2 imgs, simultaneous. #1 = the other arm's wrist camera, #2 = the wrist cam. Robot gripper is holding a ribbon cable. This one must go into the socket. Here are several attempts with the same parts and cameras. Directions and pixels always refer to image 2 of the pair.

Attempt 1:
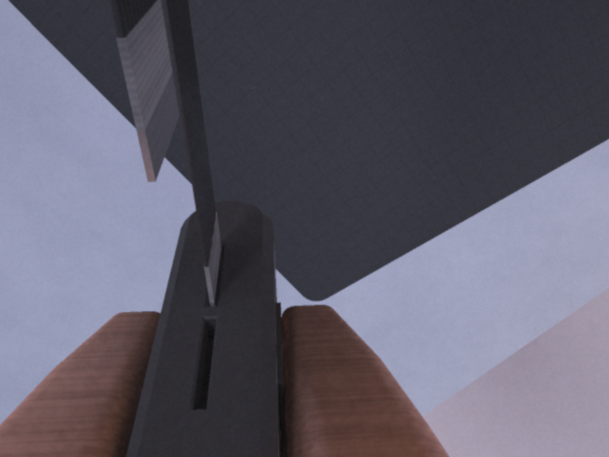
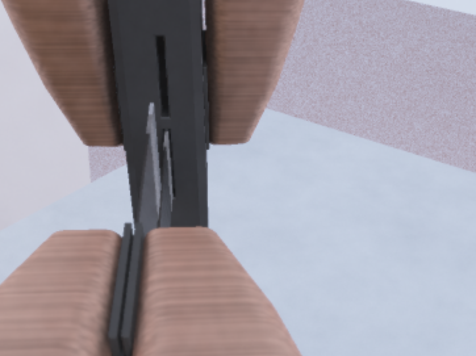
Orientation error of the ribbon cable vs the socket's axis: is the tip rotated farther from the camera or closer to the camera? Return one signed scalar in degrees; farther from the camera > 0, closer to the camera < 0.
0

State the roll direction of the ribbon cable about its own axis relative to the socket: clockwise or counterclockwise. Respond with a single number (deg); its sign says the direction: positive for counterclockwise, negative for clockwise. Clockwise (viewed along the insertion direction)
0

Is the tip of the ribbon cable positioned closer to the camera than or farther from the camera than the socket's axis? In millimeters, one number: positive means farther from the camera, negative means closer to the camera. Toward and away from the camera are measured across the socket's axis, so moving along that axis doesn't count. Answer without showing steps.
0.0
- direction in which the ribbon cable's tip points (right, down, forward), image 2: [-0.08, -0.62, 0.78]

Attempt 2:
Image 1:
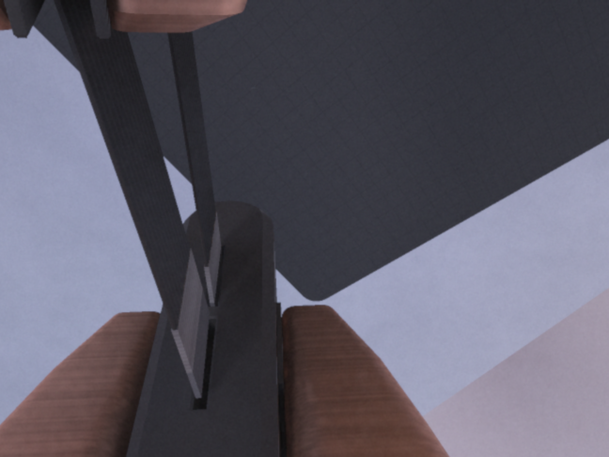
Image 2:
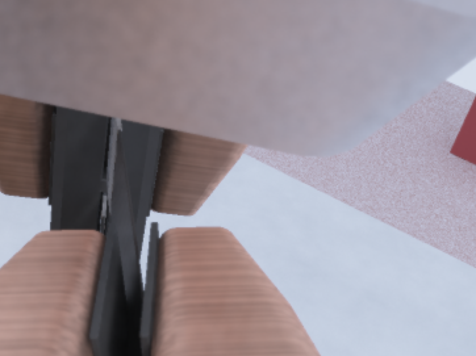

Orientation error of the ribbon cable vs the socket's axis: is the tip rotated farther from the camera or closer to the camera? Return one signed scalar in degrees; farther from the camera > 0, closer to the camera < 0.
0

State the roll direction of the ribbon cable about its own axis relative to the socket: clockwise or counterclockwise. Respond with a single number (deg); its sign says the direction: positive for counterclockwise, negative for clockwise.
1

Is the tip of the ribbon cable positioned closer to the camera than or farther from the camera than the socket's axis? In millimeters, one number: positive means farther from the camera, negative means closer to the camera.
-0.3
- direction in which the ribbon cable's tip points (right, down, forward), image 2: [-0.22, -0.64, 0.73]

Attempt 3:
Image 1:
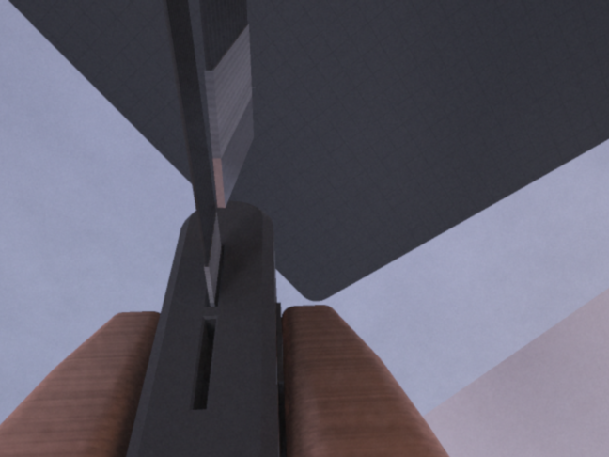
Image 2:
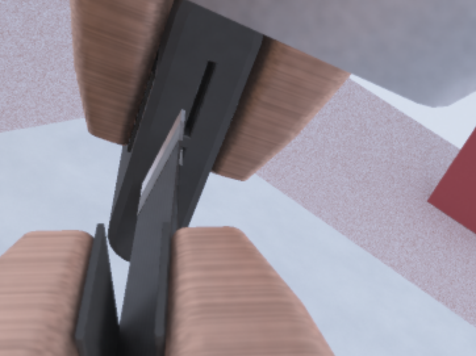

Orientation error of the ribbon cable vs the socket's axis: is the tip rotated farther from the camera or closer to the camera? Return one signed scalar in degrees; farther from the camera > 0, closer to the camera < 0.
0

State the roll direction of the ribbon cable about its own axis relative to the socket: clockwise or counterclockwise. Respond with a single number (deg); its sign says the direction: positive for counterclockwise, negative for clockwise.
-8

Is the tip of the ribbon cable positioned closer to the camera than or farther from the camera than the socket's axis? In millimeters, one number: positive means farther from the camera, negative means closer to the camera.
-3.0
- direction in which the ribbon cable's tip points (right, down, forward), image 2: [-0.05, -0.62, 0.79]

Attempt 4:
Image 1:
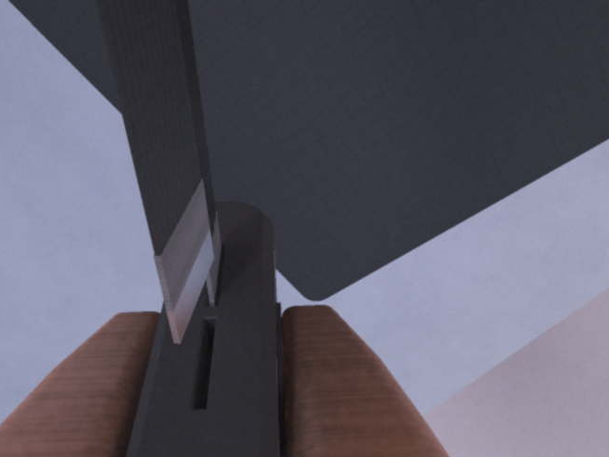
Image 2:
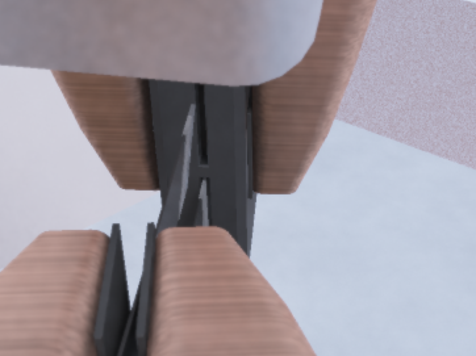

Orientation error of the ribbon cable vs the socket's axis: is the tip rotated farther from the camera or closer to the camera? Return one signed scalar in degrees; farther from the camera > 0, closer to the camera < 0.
0

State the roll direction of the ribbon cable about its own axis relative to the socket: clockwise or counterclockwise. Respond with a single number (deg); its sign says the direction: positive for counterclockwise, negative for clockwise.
-8

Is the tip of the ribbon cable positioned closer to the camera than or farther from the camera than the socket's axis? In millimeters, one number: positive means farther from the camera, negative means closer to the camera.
-1.3
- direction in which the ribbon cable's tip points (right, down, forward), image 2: [0.04, -0.62, 0.78]

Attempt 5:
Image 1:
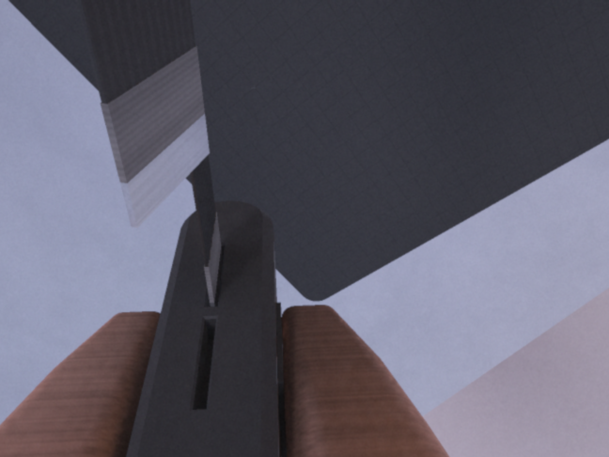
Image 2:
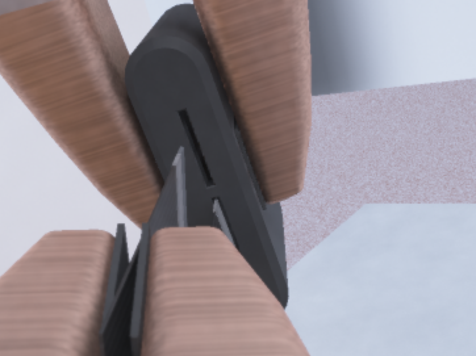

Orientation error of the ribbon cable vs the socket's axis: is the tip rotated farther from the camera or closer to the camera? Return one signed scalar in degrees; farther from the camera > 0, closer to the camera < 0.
1

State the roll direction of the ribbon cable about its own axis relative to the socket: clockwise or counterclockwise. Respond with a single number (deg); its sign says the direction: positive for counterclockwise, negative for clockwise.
-19

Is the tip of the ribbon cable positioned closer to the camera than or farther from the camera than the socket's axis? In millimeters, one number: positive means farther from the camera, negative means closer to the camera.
-0.2
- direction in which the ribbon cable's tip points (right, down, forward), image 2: [0.01, -0.44, 0.90]
